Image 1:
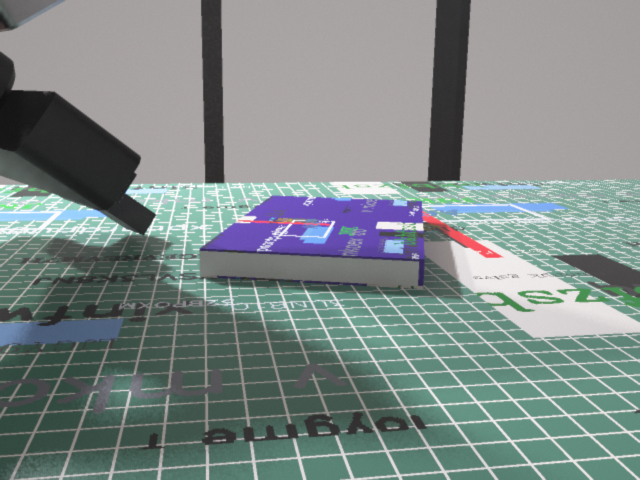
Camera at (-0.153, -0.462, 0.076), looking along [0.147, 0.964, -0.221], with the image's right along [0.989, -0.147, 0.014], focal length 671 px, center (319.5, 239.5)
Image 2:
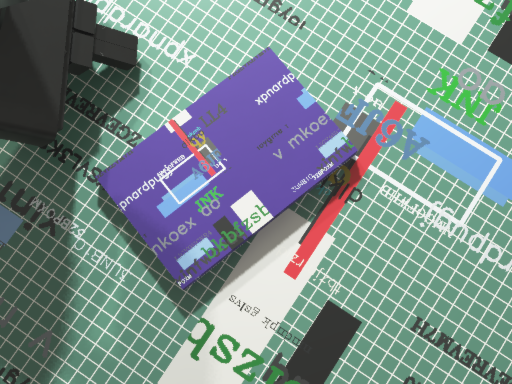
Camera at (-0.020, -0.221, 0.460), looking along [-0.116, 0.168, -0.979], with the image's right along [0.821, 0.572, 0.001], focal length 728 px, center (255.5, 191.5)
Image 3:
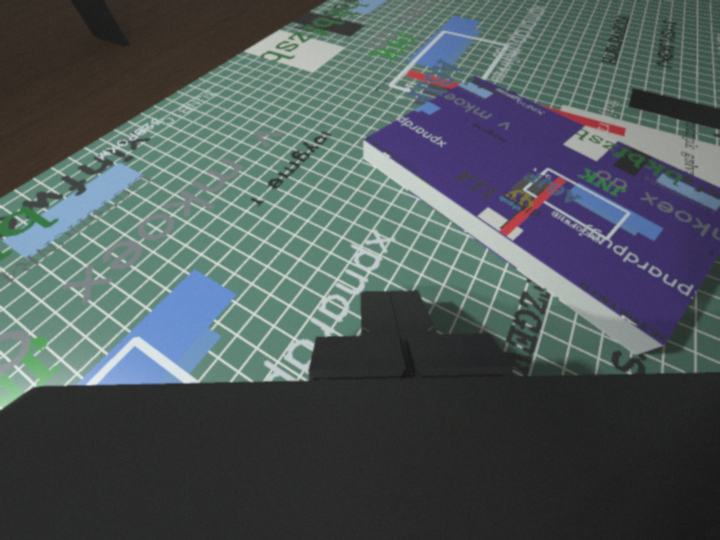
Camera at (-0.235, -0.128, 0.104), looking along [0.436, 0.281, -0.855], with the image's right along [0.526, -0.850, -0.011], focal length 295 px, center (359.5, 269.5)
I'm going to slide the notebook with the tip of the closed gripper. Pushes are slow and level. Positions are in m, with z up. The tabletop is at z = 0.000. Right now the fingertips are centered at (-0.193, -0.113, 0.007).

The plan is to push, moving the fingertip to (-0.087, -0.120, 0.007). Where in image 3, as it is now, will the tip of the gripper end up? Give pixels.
(502, 148)

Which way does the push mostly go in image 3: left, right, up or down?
up

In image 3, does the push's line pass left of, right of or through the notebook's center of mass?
Left of it

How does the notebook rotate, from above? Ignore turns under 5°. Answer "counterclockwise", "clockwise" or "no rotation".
clockwise

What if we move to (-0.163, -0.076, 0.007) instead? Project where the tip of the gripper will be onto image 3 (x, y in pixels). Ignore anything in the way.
(347, 211)
